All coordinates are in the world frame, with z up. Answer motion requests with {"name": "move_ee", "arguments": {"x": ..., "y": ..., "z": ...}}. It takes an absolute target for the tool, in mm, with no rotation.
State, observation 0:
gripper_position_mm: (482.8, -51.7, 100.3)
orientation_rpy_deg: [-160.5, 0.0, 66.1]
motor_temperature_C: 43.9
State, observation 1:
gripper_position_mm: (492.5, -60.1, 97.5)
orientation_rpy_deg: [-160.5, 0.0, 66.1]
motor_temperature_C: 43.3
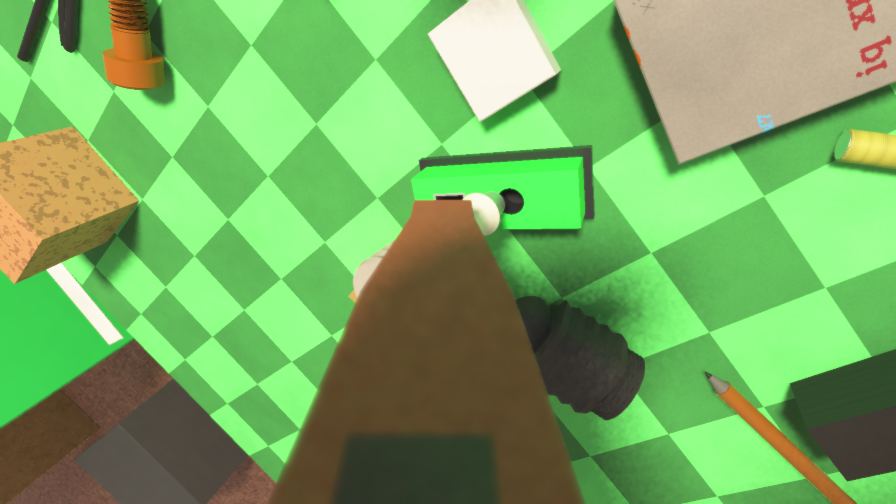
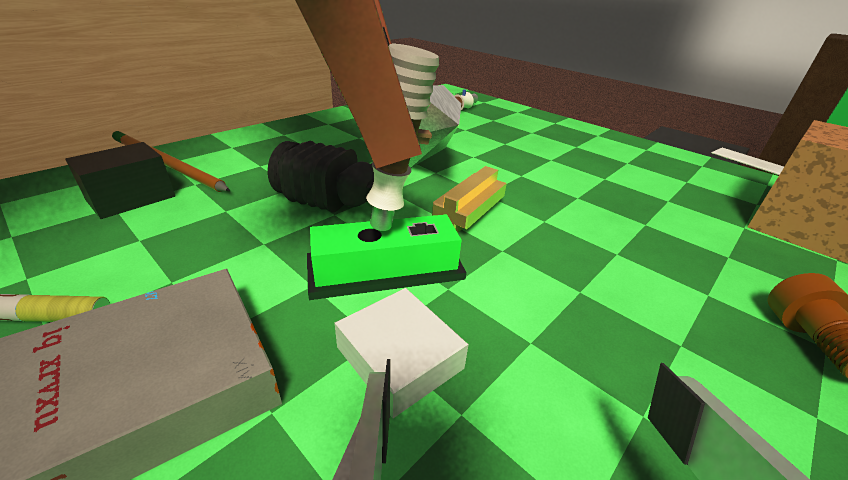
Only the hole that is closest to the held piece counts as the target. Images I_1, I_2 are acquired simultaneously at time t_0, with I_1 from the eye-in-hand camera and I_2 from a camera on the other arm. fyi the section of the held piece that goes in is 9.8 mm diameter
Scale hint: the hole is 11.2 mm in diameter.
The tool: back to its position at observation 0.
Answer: {"name": "move_ee", "arguments": {"x": 482.8, "y": -51.7, "z": 100.3}}
